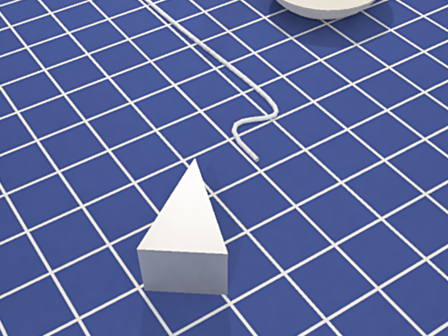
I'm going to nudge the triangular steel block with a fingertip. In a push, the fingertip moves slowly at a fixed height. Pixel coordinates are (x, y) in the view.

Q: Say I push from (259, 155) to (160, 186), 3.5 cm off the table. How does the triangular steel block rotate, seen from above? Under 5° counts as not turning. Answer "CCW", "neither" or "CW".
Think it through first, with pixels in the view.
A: In the view, it goes mostly left.
The center of mass is at (188, 239). Projected to the push's height, it's at (187, 222).
The push's line passes above the center of mass.
Pushing left, above the center of mass, turns it counterclockwise.
Answer: CCW
